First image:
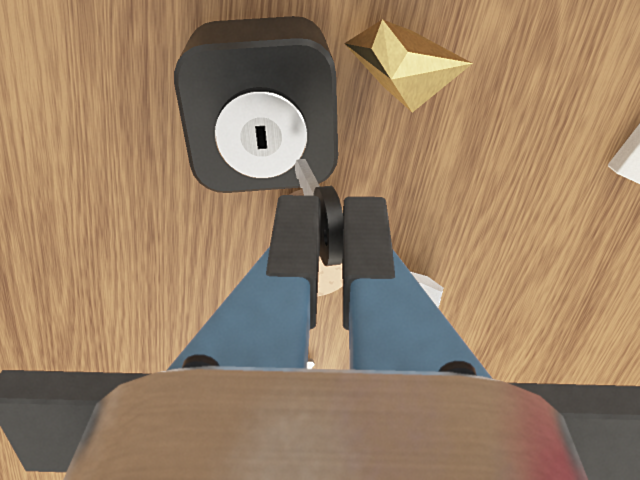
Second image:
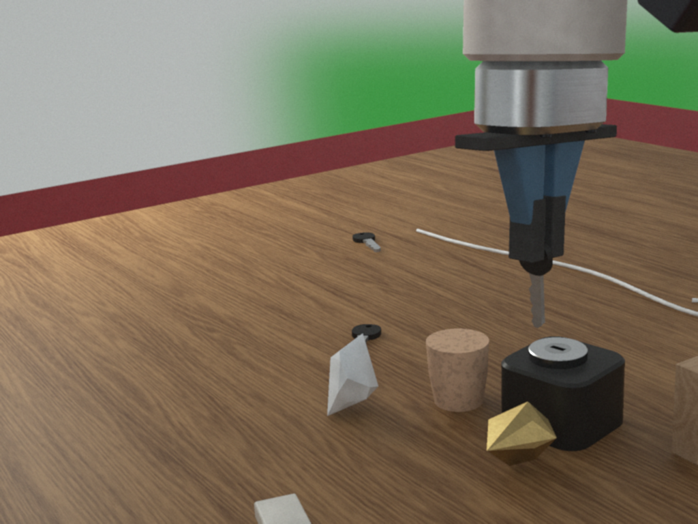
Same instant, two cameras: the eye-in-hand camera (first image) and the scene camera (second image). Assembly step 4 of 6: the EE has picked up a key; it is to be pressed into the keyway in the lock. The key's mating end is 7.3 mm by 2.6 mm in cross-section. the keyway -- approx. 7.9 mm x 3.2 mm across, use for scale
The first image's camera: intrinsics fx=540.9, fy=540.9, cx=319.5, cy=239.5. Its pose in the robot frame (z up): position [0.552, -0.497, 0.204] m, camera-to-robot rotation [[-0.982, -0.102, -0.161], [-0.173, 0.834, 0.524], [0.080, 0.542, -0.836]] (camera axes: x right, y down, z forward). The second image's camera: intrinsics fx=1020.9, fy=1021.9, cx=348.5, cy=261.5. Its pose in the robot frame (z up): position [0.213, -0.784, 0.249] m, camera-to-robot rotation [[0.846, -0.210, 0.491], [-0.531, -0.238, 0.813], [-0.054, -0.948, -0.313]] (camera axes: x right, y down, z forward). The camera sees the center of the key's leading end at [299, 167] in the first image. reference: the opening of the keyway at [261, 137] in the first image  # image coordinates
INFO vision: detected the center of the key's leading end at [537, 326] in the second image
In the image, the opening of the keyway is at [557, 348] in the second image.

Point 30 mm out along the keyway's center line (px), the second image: [558, 292]
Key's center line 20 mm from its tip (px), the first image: [312, 194]
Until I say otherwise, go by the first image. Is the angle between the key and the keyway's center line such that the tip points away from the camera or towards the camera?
Away
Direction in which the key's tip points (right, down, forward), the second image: [0.11, 0.89, 0.43]
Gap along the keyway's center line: 14.3 mm
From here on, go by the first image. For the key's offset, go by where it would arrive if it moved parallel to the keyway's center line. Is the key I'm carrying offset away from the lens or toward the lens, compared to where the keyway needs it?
It's offset away from the lens.
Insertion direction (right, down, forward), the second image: [0.05, 0.95, 0.31]
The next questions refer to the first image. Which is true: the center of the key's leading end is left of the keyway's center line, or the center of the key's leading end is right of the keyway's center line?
Right
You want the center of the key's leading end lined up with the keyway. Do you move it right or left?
Left
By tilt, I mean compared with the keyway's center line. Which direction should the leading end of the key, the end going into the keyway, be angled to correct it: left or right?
right
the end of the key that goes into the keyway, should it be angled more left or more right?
right
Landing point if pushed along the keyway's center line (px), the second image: [537, 353]
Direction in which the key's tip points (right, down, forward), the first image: [-0.21, -0.48, 0.85]
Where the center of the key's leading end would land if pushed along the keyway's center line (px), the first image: [297, 148]
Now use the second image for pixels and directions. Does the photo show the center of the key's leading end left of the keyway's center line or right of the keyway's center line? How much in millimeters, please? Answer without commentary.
10.1 mm left
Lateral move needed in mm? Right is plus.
10.1 mm
